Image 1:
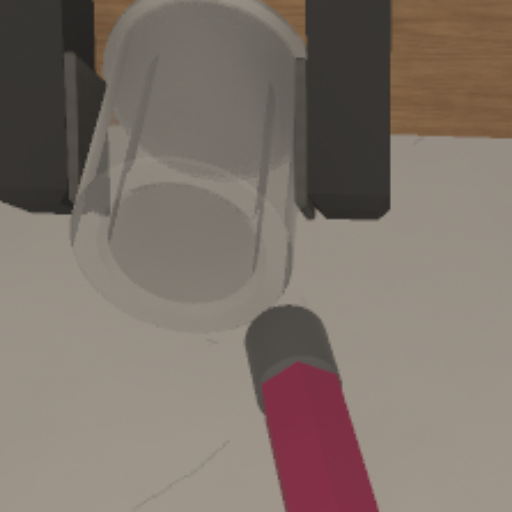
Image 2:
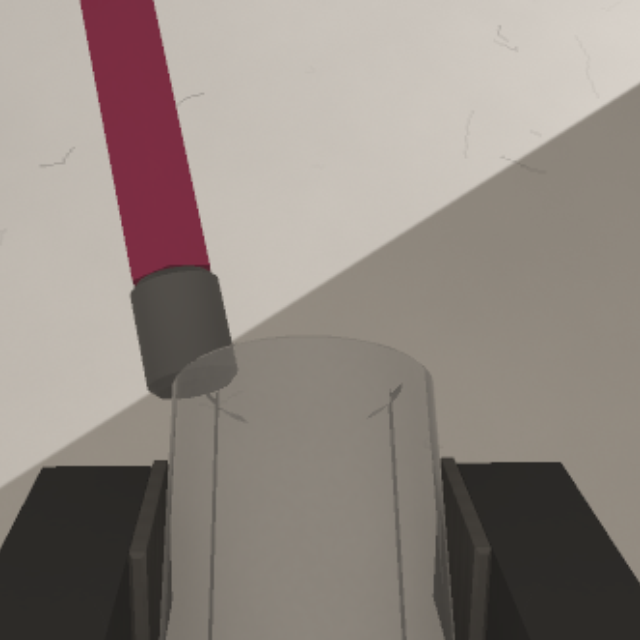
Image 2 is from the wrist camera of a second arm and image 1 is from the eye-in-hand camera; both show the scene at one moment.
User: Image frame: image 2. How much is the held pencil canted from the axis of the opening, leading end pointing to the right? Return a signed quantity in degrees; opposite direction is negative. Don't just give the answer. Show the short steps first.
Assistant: Leading end at (194, 388)
30 mm back along its center line: (147, 152)
If it were straight, that would be at (203, 168)
The difference has a component of 53.6 px to the left
At about 8.09 px/mm, that's 53.6 / 8.09 = 6.6 mm
Its tail end leans asin(6.6 / 30) = 13° that way, so its leading end points to the right
Answer: 13
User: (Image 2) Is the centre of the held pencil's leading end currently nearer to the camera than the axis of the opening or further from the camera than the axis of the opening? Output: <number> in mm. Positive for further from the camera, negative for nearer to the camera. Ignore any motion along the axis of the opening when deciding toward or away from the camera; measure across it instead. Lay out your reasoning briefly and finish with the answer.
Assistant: Image 2: leading end at (194, 388), opening at (303, 389)
Image 1: leading end at (284, 336), opening at (182, 253)
Let g be the gap along the axis, d the offset away from image 2's camera, and s the offset to the right in image 2
s ≈ -11.7 mm
In image 2 it looks 0.3 mm out along the axis: 0.93 g - 0.38 d - 0.02 s = 0.3
In image 1 it looks 7.2 mm out along the axis: 0.65 g + 0.73 d + 0.23 s = 7.2
Solving: g = 4.1 mm, d = 9.9 mm
Answer: 9.9
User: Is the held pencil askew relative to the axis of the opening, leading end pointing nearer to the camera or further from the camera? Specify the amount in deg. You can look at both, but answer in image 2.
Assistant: further, 9 degrees
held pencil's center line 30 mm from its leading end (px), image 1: (324, 488)
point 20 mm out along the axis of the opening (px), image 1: (161, 370)
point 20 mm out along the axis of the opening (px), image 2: (301, 223)
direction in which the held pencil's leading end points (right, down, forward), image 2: [0.23, 0.93, -0.29]
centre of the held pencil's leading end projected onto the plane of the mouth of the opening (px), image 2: (193, 422)
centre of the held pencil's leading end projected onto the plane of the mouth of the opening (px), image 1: (286, 314)
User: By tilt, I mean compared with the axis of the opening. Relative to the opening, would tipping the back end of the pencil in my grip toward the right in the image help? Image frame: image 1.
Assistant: No
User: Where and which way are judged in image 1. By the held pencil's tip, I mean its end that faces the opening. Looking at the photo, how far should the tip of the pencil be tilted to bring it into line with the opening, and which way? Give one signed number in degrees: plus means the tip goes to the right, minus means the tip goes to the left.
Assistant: 10°
